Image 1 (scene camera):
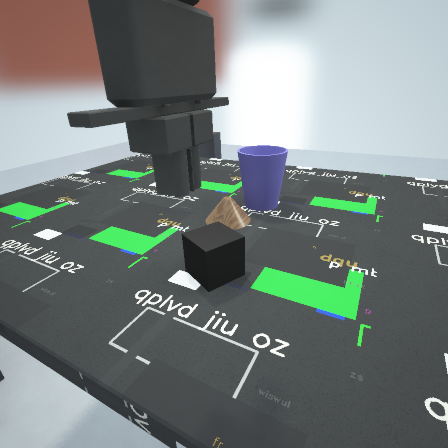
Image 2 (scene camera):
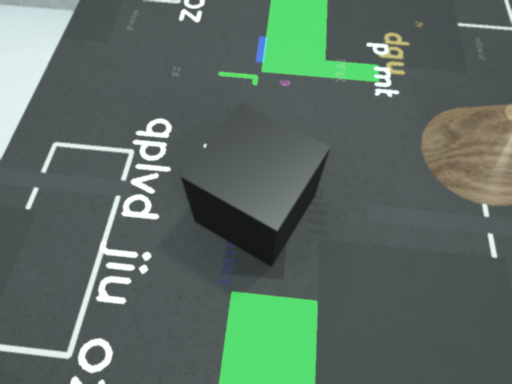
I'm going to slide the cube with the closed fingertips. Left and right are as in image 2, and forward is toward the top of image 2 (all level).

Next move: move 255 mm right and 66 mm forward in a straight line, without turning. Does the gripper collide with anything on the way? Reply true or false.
false
